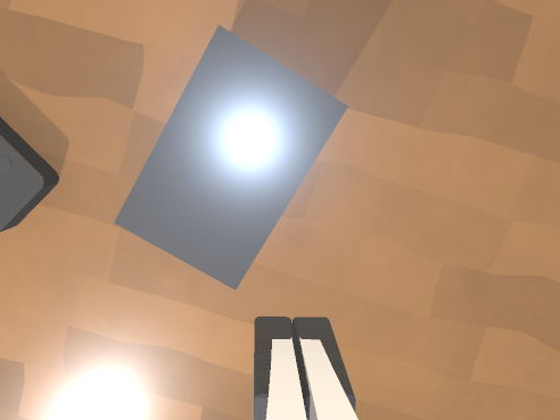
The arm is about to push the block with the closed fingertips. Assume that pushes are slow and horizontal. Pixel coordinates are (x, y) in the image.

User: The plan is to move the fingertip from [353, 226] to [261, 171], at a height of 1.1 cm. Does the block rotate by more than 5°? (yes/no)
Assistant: no
